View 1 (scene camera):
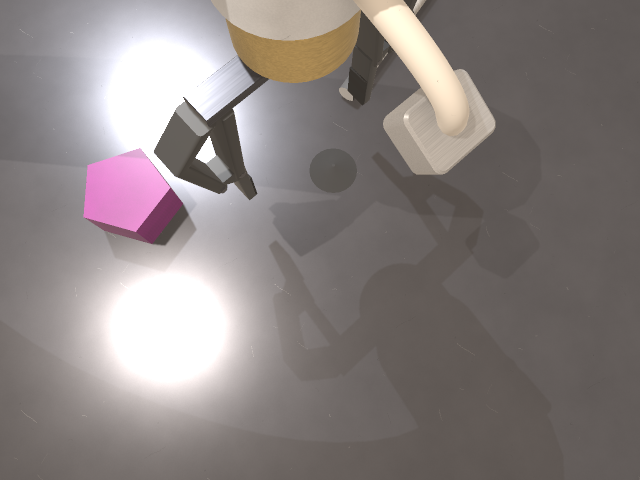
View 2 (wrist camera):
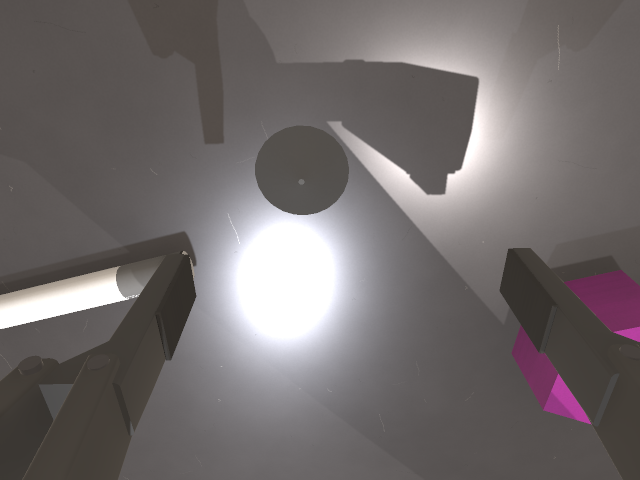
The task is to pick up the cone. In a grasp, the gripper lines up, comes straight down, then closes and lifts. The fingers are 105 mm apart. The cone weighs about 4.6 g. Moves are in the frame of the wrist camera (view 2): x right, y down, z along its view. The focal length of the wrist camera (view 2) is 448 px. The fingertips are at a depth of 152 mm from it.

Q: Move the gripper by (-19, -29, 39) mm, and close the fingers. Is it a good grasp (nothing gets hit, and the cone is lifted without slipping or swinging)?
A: No

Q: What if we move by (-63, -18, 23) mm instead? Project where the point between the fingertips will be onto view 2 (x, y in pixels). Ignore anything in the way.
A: (183, 223)
